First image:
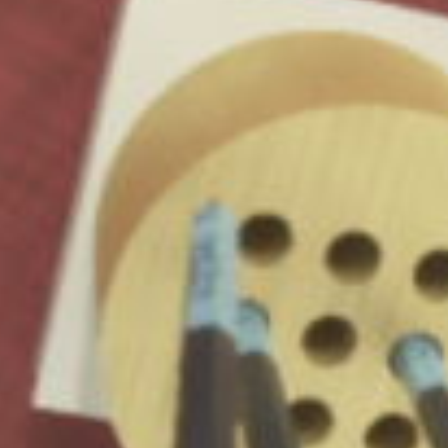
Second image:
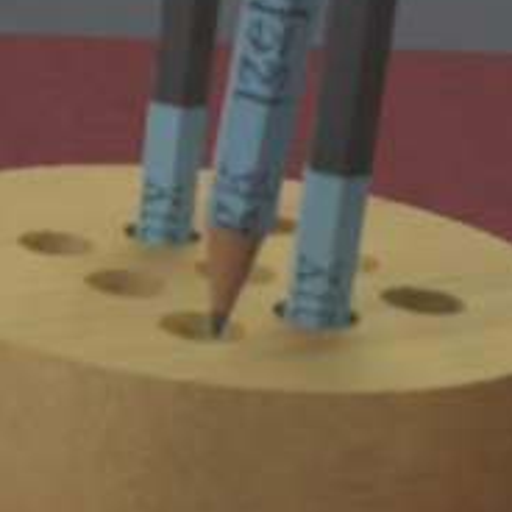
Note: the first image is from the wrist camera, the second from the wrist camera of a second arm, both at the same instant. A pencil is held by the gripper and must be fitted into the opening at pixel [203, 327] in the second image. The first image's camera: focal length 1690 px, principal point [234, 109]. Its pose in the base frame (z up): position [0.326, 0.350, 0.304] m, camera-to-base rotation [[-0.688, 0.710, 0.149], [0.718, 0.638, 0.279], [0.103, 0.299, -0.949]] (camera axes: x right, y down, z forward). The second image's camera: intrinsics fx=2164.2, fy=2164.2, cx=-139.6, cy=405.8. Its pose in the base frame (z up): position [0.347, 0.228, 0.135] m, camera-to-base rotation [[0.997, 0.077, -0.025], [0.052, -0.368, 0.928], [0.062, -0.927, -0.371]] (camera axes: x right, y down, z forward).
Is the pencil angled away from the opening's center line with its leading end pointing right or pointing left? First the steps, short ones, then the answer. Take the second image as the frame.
Leading end at [215, 336]
30 mm back along its center line: [273, 41]
If it were straight, that would be at [255, 31]
The difference has a component of 18.5 px right
At about 11.06 px/mm, that's 18.5 / 11.06 = 1.7 mm
Its tail end leans asin(1.7 / 30) = 3° that way, so its leading end points left
=> left

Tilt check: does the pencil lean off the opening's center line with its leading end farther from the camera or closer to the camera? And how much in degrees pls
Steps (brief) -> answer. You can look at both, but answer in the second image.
If it were straight, the pencil would be seen about 71° from end-on
It's seen about 66° from end-on
Its tail end leans 71 - 66 = 5° closer to the camera, so its leading end points farther from the camera
=> 5 degrees farther

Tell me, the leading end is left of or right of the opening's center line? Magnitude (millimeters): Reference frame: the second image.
1.3 mm right

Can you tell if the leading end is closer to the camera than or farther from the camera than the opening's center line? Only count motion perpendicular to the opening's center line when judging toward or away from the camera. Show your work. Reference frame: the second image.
The second image: leading end at [215, 336], opening at [203, 327]
The first image: leading end at [213, 198], opening at [264, 240]
Let g be the gap along the axis, d the offset away from the second image's camera, and s the offset to the right in the second image
s ≈ 1.3 mm
In the second image it looks -0.8 mm out along the axis: 0.95 g + 0.32 d = -0.8
In the first image it looks -8.2 mm out along the axis: 0.39 g + 0.86 d + 0.34 s = -8.2
Solving: g = 3.0 mm, d = -11.4 mm
=> closer
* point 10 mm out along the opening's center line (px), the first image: [272, 265]
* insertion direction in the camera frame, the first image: [-0.10, -0.30, 0.95]
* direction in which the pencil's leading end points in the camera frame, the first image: [0.00, -0.26, 0.97]
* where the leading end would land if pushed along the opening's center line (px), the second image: [211, 366]
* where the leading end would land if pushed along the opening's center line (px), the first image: [212, 191]
